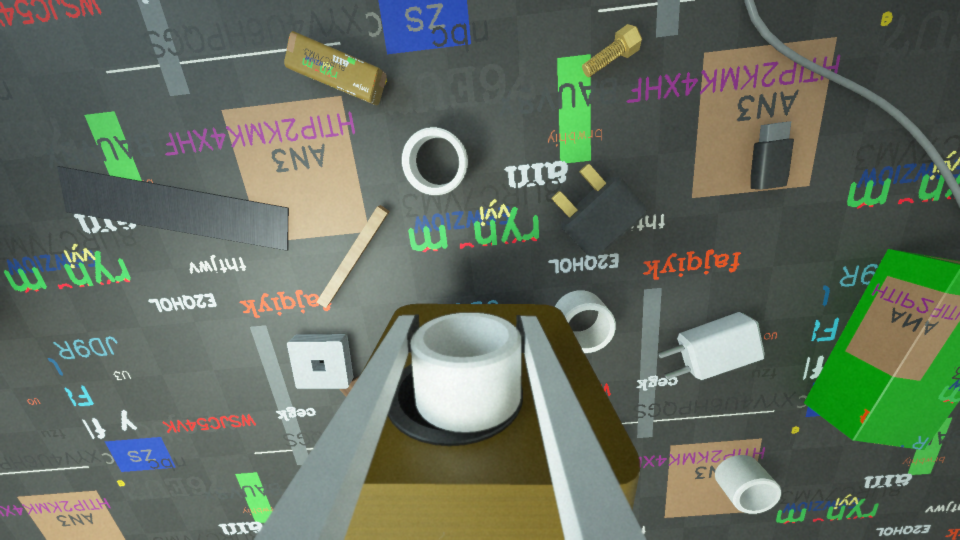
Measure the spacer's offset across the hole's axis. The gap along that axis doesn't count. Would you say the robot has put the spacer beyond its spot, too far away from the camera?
No
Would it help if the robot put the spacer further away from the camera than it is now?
Yes
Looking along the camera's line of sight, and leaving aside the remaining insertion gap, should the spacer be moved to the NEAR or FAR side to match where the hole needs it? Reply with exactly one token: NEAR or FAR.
FAR
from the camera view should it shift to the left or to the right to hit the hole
to the left
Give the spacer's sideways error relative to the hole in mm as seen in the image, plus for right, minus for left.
+5 mm
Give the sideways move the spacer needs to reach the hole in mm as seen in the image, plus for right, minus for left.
-5 mm
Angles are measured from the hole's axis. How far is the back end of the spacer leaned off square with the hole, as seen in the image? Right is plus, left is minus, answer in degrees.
-2°
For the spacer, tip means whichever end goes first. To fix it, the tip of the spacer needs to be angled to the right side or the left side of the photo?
It needs to be angled to the left side.
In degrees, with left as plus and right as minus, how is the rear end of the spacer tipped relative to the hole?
+2°
